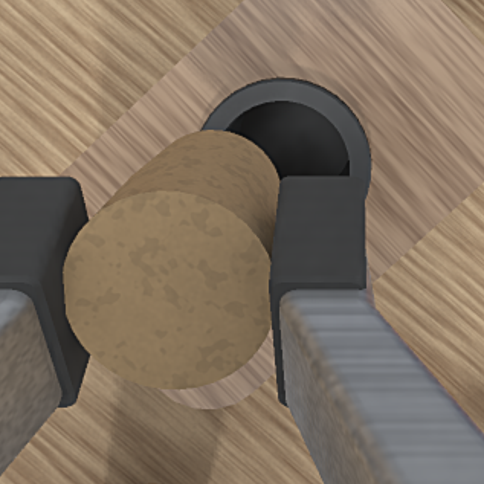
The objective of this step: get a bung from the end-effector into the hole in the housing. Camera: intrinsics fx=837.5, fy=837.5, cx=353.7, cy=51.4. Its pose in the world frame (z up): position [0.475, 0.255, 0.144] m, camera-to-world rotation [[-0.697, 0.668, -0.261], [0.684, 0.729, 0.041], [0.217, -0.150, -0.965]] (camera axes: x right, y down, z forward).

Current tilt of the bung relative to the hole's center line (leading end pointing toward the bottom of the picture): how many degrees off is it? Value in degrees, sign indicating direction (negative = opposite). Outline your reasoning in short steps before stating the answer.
Leading end at x=214, y=194
20 mm back along its center line: x=186, y=254
If it were straight, that would be at x=184, y=233
The difference has a component of 21.6 px toward the bottom of the picture
At about 8.08 px/mm, that's 21.6 / 8.08 = 2.7 mm
Its rear end leans asin(2.7 / 20) = 8° that way, so its leading end points toward the top of the picture
Answer: -8
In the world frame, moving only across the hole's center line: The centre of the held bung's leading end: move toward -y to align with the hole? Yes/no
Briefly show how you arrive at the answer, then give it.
Move to the right ≈ 7.8 mm, along [-0.69, 0.68, 0.23]
Move toward the bottom of the picture ≈ 0.3 mm, along [0.65, 0.73, -0.21]
y: 7.8 × 0.68 + 0.3 × 0.73 = 5.5 mm
Answer: No
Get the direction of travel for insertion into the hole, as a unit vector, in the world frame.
[-0.31, 0.00, -0.95]
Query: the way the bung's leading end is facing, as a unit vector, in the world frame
[-0.39, -0.10, -0.91]
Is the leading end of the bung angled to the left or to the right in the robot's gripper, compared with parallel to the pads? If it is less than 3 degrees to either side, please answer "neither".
neither
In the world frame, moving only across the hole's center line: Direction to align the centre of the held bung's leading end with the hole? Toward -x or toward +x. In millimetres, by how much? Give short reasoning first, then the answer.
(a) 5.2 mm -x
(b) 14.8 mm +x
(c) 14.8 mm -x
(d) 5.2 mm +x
Move to the right ≈ 7.8 mm, along [-0.69, 0.68, 0.23]
Move toward the bottom of the picture ≈ 0.3 mm, along [0.65, 0.73, -0.21]
x: 7.8 × -0.69 + 0.3 × 0.65 = -5.2 mm
Answer: a
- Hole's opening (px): x=281, y=168
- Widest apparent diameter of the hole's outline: 136 px
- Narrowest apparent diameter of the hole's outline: 134 px
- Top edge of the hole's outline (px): x=281, y=100
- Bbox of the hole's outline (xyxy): [214, 101, 349, 235]
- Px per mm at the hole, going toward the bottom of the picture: 5.8
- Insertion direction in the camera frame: [0.01, -0.07, 1.00]
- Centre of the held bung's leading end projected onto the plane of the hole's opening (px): x=235, y=166
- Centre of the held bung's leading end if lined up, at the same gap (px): x=268, y=197
